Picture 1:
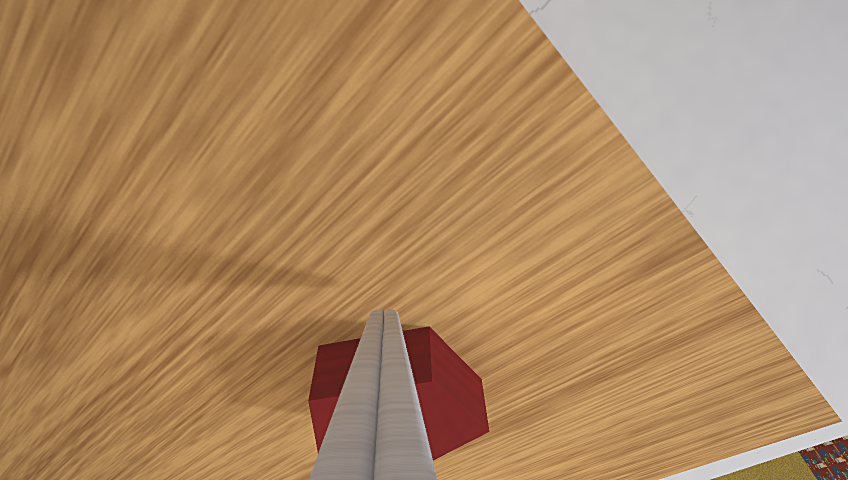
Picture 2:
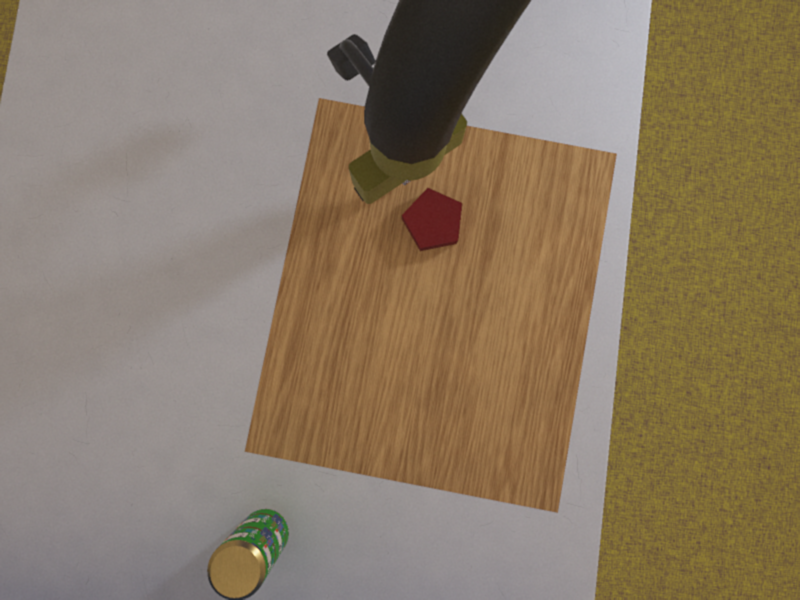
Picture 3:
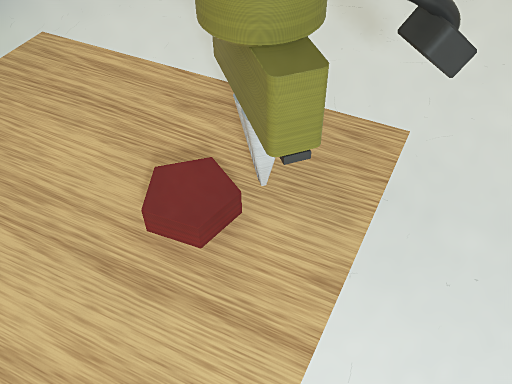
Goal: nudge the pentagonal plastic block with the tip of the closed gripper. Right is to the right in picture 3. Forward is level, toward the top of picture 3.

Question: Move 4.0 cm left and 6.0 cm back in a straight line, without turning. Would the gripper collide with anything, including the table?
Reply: Yes.
